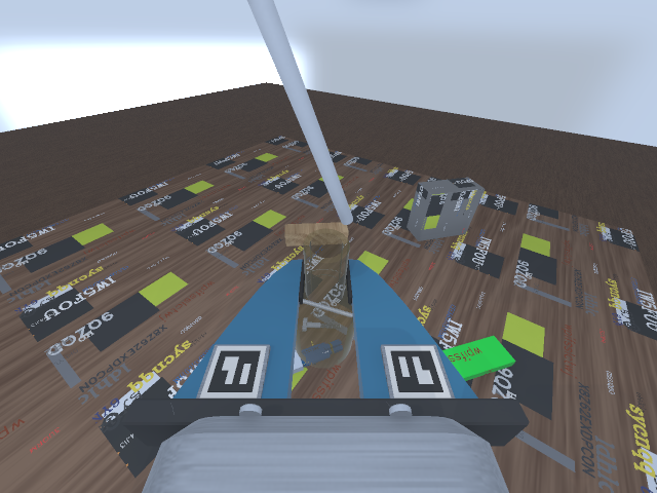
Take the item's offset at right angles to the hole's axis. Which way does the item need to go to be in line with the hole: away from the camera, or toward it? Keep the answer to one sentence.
It needs to go toward the camera.
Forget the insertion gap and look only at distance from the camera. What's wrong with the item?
Too far from the camera.
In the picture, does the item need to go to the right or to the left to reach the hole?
It needs to go to the left.
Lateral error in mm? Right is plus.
7.3 mm
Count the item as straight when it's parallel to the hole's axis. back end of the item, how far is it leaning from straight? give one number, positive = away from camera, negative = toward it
-7.4°
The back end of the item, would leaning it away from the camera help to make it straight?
Yes
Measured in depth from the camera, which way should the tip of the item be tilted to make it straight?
Toward the camera
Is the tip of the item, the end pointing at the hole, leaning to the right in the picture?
Yes
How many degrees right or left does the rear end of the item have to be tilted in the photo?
18.9° right.
